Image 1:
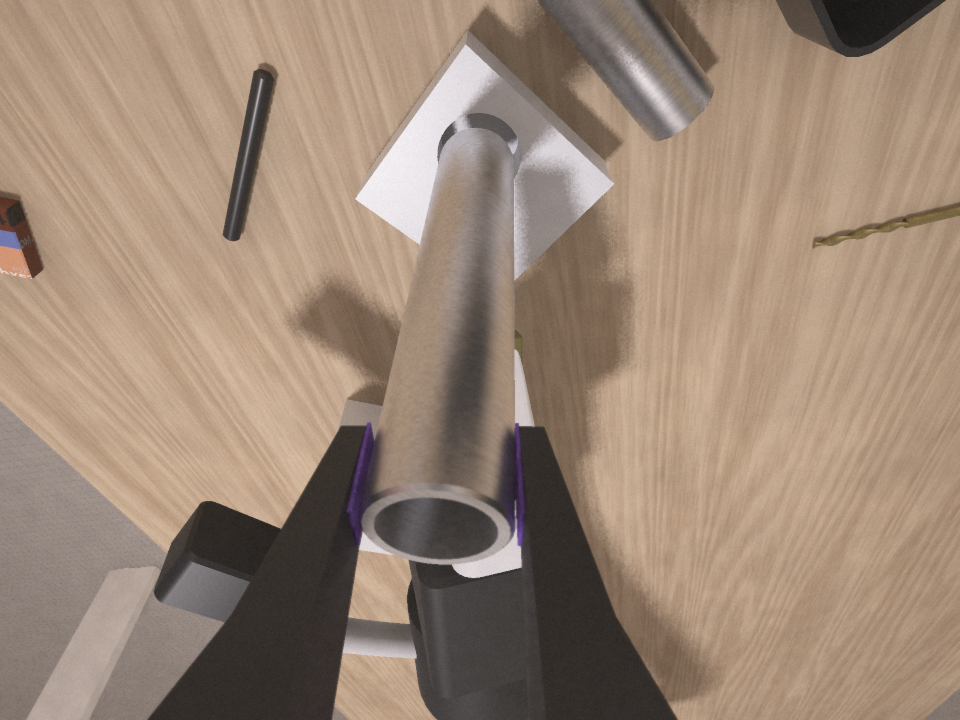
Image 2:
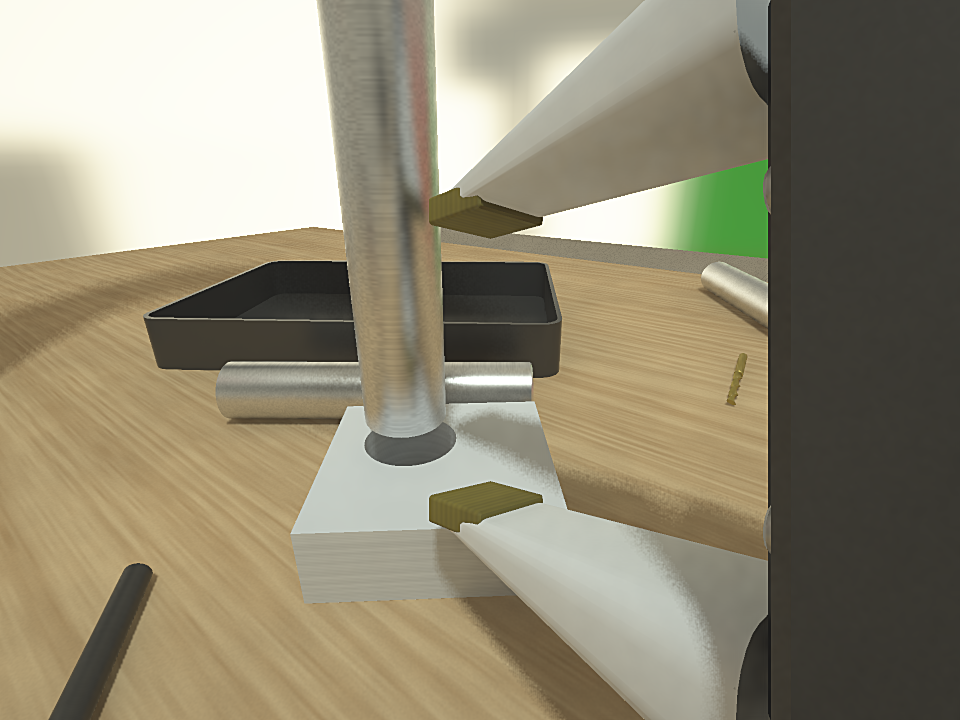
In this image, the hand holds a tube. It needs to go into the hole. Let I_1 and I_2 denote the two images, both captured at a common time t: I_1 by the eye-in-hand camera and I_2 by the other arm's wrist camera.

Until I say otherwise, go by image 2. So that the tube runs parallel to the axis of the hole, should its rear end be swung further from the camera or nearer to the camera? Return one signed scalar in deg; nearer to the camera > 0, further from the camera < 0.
-4
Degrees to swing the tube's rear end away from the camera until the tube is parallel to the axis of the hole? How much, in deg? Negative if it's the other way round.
4
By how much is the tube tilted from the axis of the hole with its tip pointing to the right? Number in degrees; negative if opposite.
0
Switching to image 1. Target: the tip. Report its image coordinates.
[476, 165]
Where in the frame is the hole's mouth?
[479, 157]
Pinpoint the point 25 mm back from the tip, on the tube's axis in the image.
[472, 200]
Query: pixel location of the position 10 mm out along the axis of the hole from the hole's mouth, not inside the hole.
[478, 168]
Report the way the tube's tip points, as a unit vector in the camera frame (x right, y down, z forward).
[0.04, -0.70, 0.72]
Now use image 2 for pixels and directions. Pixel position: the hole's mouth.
[410, 439]
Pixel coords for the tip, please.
[405, 414]
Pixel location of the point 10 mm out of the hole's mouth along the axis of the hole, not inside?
[408, 412]
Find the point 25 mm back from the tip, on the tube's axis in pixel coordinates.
[400, 344]
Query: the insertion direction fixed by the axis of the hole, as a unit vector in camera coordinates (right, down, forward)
[0.01, 0.92, 0.39]
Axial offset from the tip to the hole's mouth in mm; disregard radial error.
9.5 mm
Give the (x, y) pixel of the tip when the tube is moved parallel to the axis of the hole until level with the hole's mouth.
[407, 439]
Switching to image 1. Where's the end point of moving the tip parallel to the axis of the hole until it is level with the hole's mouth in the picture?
[477, 155]
